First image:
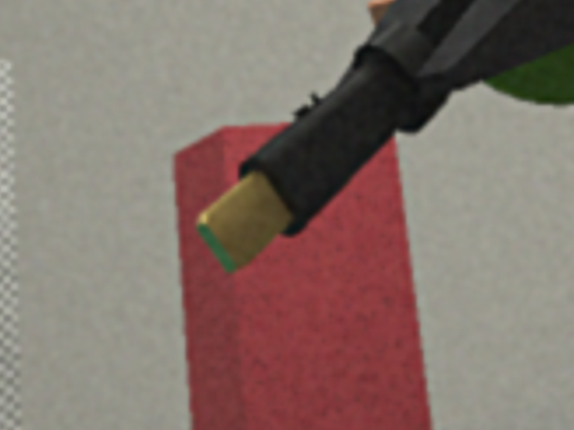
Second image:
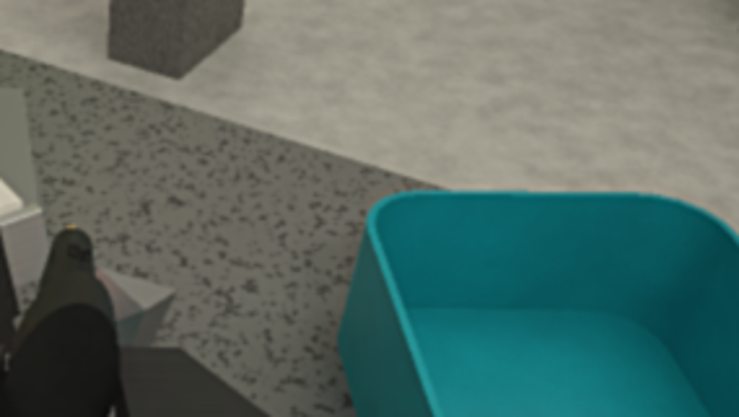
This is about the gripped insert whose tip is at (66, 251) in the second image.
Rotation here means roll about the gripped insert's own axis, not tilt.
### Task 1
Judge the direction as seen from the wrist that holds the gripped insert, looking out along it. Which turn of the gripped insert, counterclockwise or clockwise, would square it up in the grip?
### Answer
counterclockwise
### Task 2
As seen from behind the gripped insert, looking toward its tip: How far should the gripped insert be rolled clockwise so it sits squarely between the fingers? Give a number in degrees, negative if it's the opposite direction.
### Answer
-17
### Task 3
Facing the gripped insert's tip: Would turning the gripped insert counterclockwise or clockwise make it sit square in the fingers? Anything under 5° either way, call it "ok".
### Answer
clockwise
